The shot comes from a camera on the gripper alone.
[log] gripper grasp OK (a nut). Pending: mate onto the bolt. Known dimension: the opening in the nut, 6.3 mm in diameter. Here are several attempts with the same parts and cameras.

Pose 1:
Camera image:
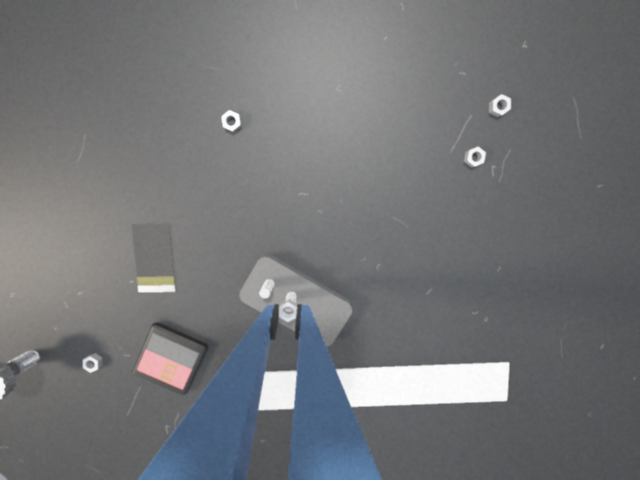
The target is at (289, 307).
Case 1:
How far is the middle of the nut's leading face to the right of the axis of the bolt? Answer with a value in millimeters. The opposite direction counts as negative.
0.0

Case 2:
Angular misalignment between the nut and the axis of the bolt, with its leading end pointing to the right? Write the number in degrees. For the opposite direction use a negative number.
0

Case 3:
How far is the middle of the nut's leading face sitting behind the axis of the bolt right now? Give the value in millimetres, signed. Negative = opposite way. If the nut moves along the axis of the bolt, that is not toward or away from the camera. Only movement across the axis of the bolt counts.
0.0
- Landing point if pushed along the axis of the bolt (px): (289, 307)
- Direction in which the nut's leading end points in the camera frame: [0.00, -0.16, 0.99]

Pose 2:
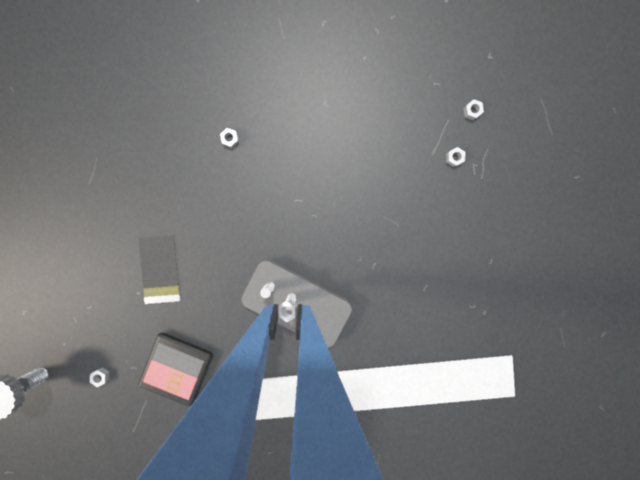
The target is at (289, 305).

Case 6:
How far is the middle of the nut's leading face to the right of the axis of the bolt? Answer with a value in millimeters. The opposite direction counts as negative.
1.3

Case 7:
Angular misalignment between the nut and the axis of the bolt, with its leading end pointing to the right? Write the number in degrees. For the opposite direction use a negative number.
19

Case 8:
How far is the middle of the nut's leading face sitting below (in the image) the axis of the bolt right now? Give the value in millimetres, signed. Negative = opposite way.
-0.1
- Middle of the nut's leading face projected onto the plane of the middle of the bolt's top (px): (291, 305)
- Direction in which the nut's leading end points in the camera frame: [0.33, -0.08, 0.94]

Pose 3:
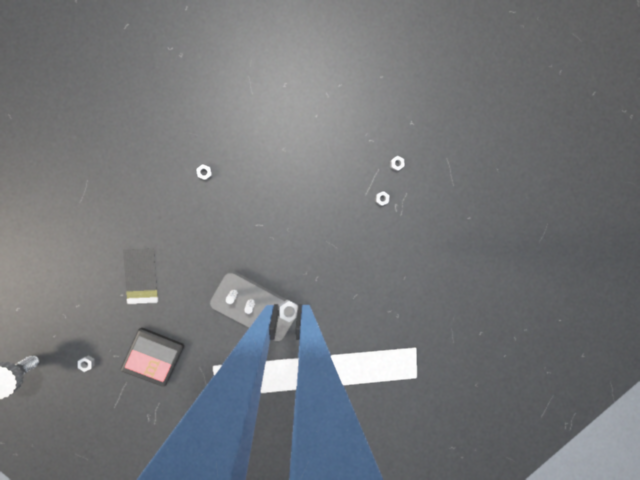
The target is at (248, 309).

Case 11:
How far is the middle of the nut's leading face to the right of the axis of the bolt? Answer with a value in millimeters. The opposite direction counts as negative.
24.0

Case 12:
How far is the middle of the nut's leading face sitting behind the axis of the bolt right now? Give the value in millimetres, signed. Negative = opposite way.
-24.9
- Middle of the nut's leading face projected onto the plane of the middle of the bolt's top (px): (286, 283)
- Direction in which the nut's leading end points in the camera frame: [-0.27, 0.00, 0.96]

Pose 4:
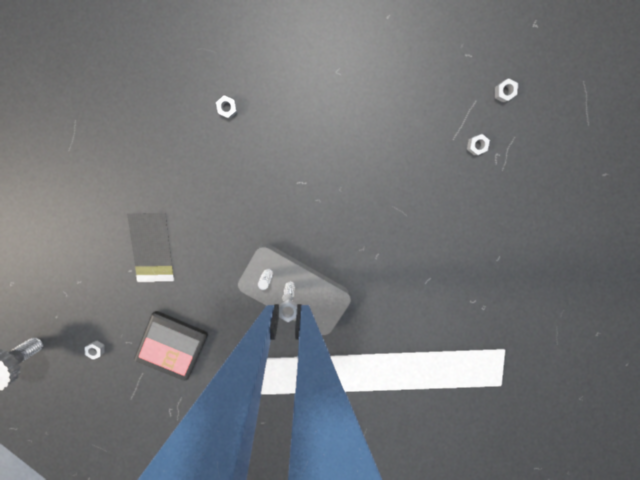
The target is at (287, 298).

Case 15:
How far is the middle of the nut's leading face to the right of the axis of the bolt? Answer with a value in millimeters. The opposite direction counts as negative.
1.8

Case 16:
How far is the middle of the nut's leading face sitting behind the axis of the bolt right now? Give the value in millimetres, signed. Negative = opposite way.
4.4
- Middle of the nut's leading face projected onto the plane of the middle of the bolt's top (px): (289, 306)
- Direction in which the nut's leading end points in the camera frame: [0.00, -0.11, 0.99]

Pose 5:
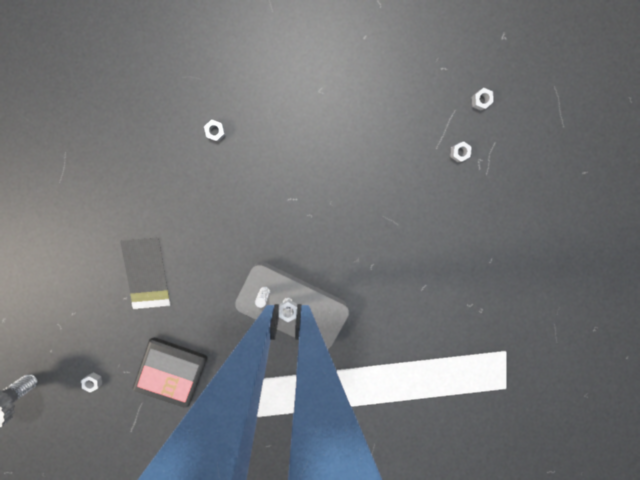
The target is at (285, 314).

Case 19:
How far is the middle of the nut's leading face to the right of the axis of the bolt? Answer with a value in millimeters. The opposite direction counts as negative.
1.2

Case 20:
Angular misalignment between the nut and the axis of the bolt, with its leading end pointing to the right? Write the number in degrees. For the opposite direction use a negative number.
2

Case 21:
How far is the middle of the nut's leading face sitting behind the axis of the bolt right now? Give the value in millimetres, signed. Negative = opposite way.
-4.3
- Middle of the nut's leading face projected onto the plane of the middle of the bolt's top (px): (289, 307)
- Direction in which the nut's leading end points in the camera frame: [0.00, -0.16, 0.99]

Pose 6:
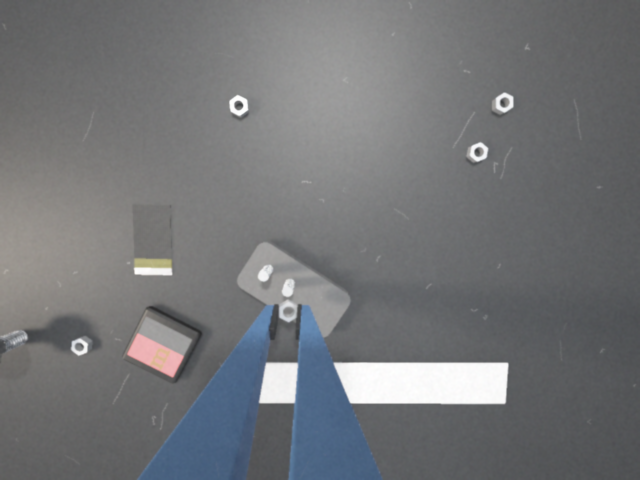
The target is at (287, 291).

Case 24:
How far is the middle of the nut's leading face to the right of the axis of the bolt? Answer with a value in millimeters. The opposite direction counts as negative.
3.0

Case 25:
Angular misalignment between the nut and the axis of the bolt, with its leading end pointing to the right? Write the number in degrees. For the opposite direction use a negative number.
-9

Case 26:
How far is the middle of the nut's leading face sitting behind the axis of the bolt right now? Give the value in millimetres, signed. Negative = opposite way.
9.1
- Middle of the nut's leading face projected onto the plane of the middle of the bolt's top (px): (287, 308)
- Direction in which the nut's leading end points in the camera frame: [-0.17, -0.10, 0.98]

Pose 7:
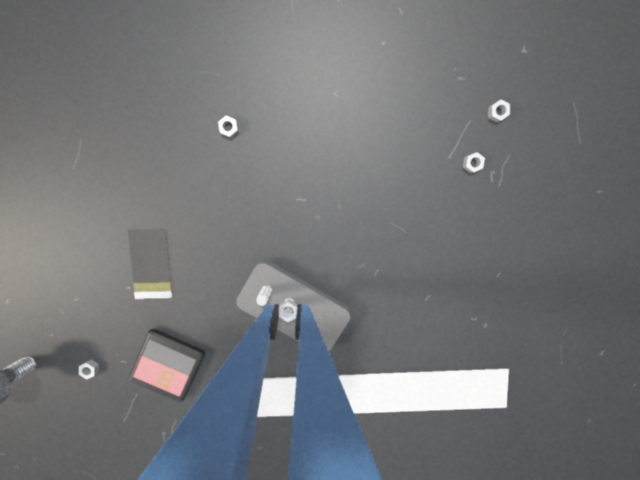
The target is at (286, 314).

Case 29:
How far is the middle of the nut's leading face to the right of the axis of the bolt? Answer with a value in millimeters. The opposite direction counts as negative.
0.7

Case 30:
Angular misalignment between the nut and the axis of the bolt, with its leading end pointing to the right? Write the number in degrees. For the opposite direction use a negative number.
2

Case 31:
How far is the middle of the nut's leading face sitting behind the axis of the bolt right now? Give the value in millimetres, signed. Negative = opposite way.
-3.7
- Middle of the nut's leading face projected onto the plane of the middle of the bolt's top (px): (289, 308)
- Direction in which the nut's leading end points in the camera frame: [0.03, -0.16, 0.99]

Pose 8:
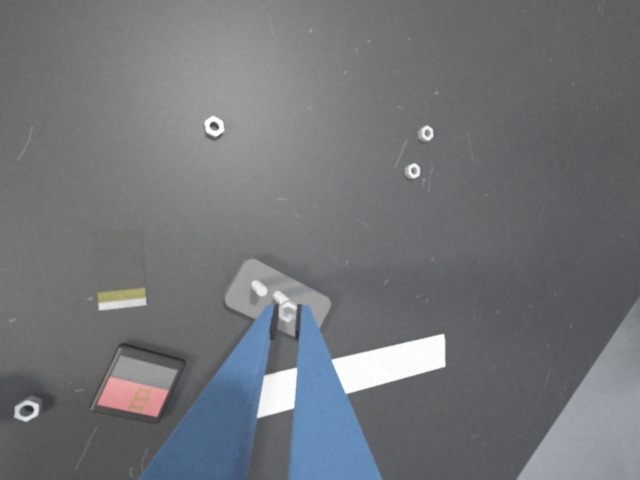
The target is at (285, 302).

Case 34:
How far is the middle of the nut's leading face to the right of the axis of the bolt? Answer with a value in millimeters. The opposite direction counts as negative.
-1.3

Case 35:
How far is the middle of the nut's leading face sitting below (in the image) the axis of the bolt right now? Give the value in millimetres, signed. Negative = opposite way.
0.7
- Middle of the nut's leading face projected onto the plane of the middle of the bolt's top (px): (283, 303)
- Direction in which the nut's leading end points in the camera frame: [0.00, -0.16, 0.99]
